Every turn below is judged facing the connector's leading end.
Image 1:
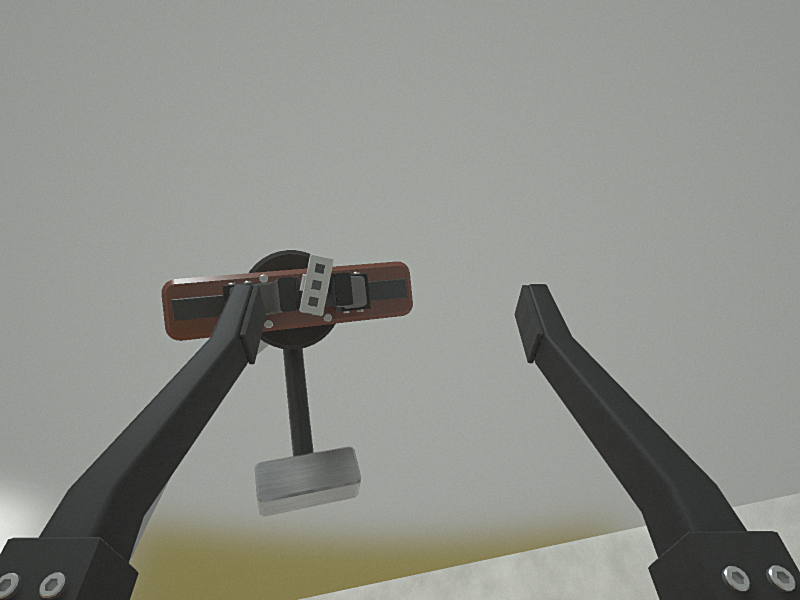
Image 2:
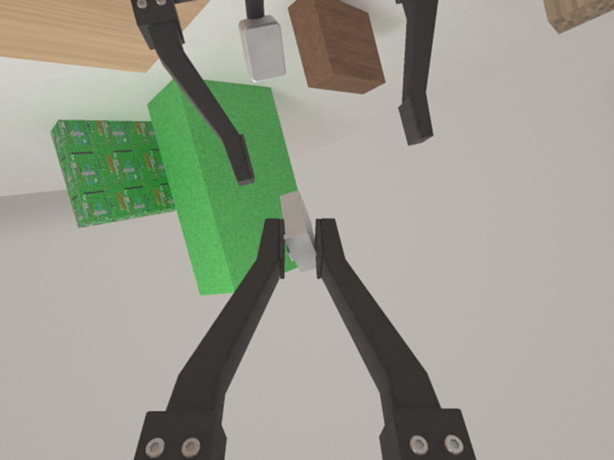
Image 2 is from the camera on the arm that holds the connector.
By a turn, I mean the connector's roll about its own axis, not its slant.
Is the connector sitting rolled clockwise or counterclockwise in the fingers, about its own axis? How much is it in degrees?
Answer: Clockwise, 16.6°

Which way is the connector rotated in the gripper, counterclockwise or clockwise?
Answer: Clockwise
